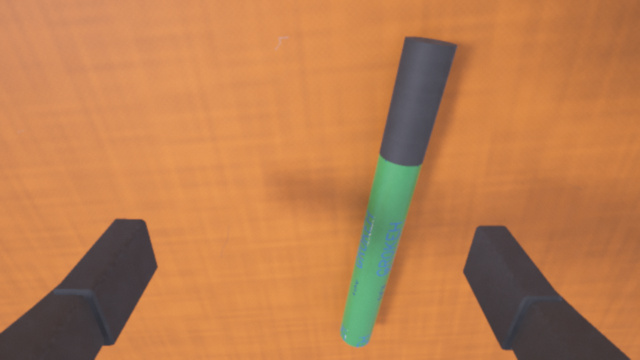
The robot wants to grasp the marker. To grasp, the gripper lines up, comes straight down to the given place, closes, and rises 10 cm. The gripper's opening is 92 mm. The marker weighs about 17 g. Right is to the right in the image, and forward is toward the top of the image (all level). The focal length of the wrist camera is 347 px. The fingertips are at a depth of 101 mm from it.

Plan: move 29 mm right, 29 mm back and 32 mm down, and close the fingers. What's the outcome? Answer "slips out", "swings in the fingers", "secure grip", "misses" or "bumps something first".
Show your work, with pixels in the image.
Open fingertips: (271, 249) and (494, 252)
Their height above the table: 13 mm
Way in: clear.
The fingers overlap it by 3 mm from their tips.
They meet a corner or a slope.
That's too steep for friction to hold.
Answer: slips out

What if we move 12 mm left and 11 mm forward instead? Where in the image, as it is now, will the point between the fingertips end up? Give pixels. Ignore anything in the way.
(269, 214)

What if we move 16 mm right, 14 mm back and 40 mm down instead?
(352, 209)
